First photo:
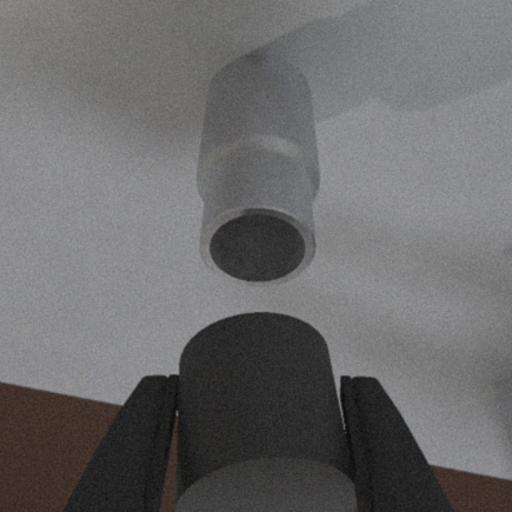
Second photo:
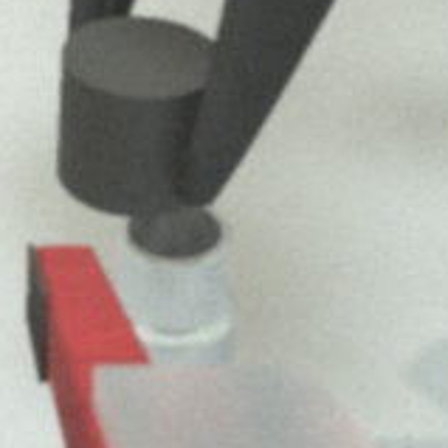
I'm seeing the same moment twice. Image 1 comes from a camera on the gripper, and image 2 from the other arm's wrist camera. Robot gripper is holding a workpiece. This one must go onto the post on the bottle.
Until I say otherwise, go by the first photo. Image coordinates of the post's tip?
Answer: (257, 249)
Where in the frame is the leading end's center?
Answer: (254, 361)
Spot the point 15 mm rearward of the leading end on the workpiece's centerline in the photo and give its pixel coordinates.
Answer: (260, 434)
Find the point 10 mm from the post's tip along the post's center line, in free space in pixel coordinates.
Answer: (256, 286)
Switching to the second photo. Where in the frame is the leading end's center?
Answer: (129, 172)
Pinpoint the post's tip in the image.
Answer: (173, 229)
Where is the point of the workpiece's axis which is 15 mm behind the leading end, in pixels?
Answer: (135, 110)
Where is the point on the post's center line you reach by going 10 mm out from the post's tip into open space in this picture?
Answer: (175, 192)
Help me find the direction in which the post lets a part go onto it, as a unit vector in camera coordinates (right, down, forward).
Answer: [0.09, 0.82, 0.56]
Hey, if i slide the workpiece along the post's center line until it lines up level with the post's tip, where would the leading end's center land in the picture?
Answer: (129, 246)
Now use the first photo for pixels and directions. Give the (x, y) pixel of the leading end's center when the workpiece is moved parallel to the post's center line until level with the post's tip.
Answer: (255, 285)
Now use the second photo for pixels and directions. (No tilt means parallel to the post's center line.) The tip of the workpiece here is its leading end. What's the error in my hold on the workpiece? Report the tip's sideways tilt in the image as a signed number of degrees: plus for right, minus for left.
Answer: -4°
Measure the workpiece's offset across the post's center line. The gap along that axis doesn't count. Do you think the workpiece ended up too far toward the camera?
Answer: Yes
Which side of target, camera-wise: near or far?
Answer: Near.
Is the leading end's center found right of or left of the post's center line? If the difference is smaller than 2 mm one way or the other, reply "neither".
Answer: left
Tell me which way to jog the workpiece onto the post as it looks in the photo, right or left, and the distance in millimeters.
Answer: Right, 9.4 millimeters
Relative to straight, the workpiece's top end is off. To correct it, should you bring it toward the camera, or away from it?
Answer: away
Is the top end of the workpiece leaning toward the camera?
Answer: Yes
